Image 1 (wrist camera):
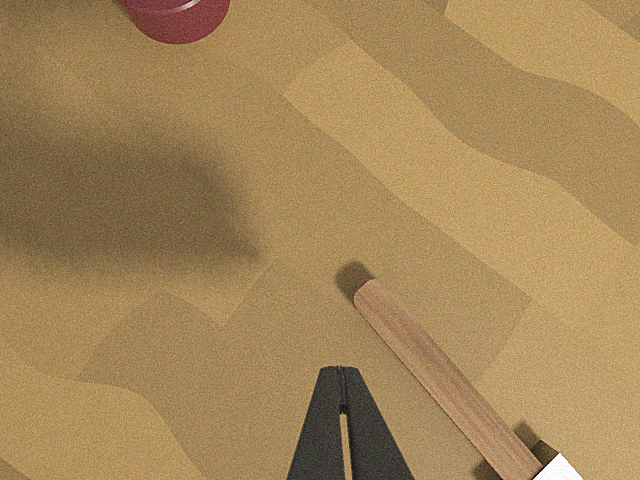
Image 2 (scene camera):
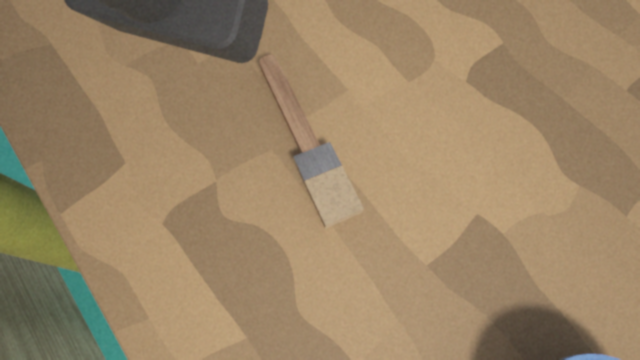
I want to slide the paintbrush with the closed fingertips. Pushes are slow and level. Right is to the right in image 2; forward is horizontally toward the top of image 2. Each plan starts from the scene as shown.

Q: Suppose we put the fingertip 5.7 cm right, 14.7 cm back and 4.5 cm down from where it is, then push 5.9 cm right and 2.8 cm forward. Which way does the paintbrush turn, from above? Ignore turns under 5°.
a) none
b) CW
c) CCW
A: c

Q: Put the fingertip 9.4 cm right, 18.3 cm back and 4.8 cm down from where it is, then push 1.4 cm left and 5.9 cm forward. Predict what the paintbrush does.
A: It slides along with almost no turn.

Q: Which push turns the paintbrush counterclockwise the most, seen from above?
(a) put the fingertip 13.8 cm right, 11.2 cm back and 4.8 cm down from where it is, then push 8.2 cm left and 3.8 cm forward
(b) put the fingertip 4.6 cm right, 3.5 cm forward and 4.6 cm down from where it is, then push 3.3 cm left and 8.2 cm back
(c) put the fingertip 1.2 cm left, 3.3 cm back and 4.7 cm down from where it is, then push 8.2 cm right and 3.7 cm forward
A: (b)

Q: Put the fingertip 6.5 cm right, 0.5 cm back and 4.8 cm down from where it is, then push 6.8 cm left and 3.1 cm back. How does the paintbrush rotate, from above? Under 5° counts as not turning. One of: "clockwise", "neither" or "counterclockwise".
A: counterclockwise

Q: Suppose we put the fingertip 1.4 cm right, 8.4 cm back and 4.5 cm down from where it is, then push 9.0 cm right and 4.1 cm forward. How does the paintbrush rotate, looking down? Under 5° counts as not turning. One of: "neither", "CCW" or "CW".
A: CW

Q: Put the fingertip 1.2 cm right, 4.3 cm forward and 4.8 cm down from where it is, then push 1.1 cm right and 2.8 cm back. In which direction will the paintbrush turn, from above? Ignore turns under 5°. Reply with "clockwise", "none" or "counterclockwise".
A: none

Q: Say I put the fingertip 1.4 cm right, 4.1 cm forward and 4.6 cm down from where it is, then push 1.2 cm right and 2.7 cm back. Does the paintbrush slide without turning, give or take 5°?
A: Yes
